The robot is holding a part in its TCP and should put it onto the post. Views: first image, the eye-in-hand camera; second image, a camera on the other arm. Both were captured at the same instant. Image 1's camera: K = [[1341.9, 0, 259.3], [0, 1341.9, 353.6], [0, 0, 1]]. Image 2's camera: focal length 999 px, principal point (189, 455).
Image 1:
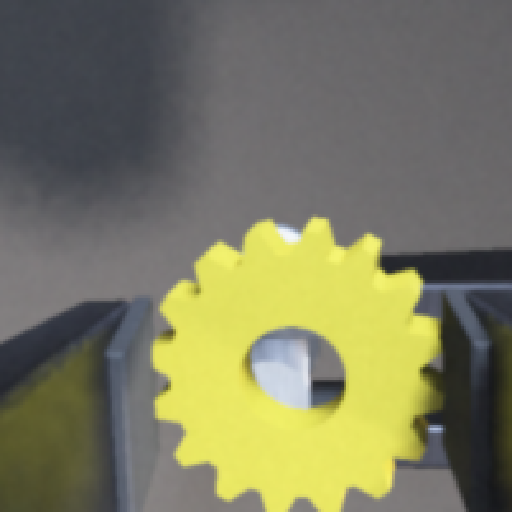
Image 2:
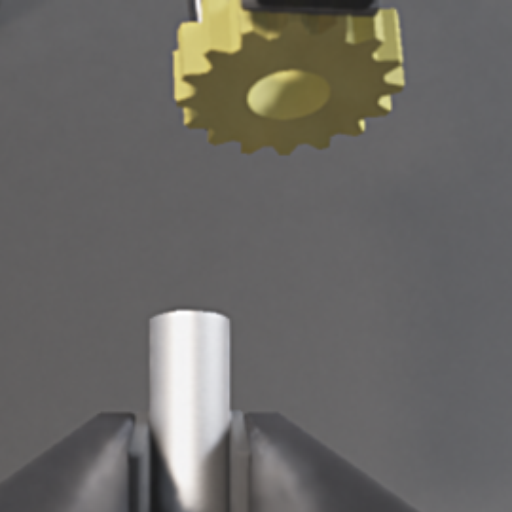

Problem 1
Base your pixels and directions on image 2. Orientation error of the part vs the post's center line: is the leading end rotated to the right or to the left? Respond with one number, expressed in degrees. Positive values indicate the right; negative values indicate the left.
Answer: 3
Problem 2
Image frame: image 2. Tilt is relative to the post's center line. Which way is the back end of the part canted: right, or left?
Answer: It's canted left.
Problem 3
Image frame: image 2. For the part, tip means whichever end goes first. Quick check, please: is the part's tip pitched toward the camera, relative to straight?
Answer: Yes
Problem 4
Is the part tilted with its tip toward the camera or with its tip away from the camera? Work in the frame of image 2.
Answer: It's tilted 8° with its tip toward the camera.
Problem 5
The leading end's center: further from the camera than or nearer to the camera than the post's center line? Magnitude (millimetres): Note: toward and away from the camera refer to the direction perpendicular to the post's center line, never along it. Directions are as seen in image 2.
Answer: 2 mm nearer
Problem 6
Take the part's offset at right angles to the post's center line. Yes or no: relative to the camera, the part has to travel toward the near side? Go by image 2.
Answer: No
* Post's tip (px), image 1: (269, 401)
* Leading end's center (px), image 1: (302, 359)
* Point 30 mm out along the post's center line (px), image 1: (265, 473)
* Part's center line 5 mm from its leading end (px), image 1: (296, 371)
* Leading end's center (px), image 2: (289, 96)
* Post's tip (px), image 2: (189, 321)
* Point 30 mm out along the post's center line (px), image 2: (189, 113)
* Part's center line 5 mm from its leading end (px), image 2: (286, 64)
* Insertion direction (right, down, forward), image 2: [0.00, 0.99, -0.10]
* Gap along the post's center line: 31 mm
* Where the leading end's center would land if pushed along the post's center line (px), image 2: (291, 316)
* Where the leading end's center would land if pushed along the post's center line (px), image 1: (300, 302)
